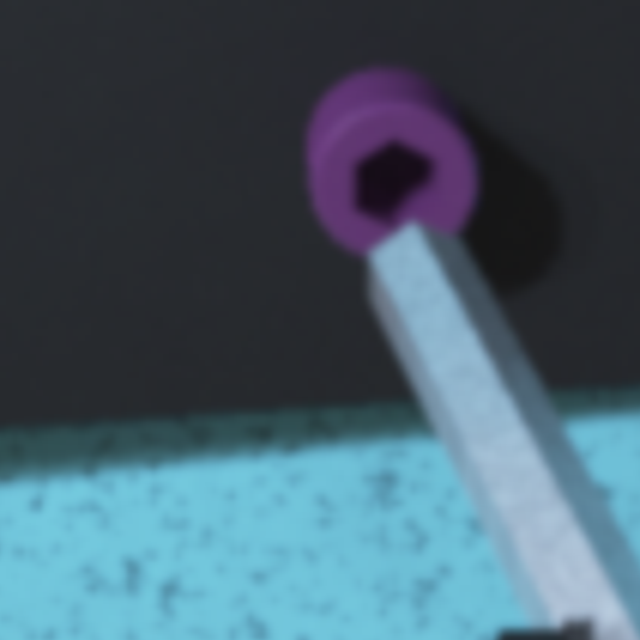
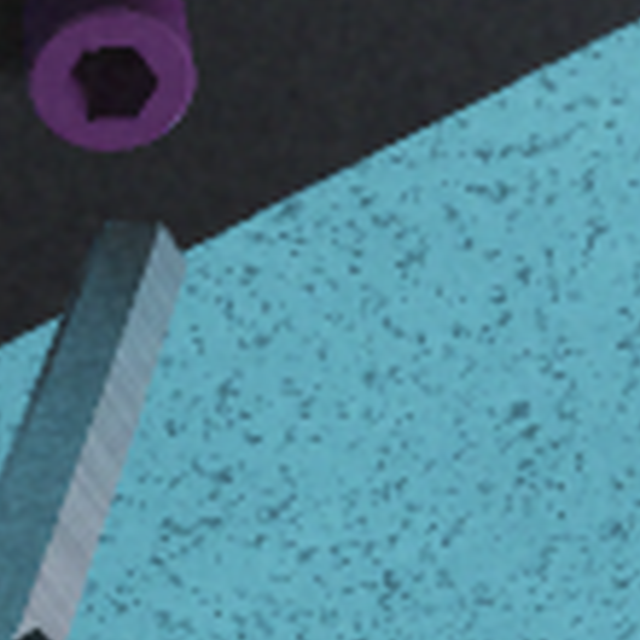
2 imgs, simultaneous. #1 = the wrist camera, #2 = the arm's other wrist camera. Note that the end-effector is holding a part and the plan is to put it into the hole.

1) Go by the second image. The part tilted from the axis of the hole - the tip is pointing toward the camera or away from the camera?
Away
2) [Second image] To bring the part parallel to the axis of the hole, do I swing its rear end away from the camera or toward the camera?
Away
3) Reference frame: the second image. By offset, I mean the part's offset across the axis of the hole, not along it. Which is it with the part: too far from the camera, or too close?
Too far from the camera, 1 mm.
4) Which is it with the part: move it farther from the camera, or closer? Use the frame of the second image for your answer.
Move it closer to the camera, 1 mm.
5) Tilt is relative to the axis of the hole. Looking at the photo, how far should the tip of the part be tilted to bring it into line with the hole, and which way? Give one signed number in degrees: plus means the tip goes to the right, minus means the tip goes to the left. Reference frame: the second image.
-14°
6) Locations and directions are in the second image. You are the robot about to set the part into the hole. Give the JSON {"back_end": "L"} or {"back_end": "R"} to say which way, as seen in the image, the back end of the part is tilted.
{"back_end": "L"}
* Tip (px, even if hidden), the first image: (413, 265)
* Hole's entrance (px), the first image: (395, 185)
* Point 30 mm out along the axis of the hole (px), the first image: (427, 340)
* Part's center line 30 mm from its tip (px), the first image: (553, 533)
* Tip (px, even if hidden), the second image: (137, 256)
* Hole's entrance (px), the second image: (110, 84)
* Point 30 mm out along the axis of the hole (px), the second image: (136, 340)
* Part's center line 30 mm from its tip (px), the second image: (33, 547)
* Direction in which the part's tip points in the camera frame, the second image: [0.29, -0.64, 0.71]
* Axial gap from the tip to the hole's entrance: 20 mm
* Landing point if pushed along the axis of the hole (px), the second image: (120, 95)
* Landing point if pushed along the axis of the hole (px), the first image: (394, 169)
